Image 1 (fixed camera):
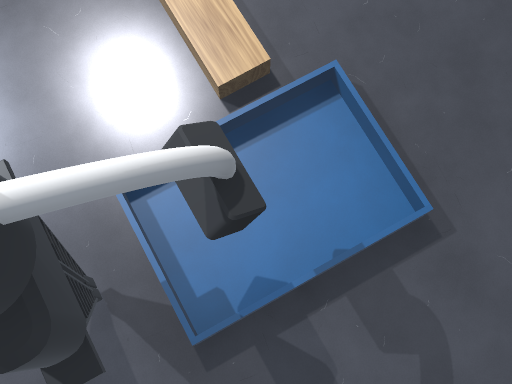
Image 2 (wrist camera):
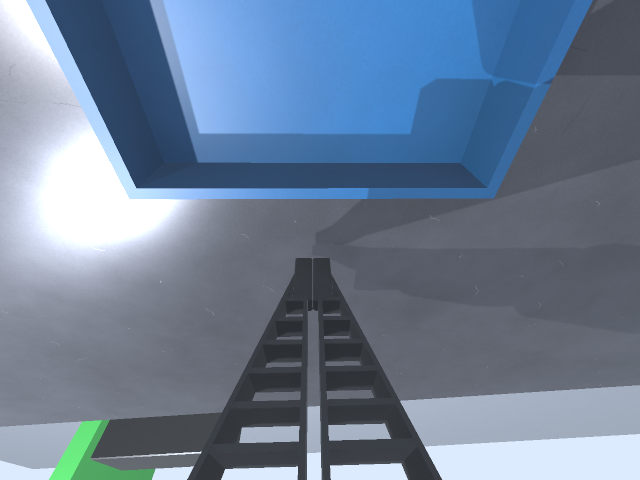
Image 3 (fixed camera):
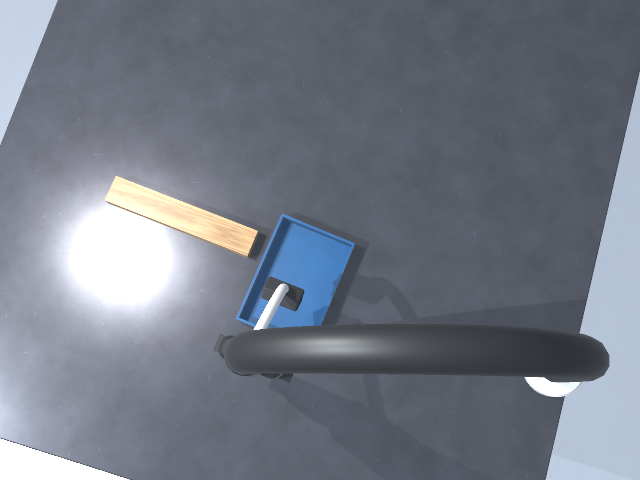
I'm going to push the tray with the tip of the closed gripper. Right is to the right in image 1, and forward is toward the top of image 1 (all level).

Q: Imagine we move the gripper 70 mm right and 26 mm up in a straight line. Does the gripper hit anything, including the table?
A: No.
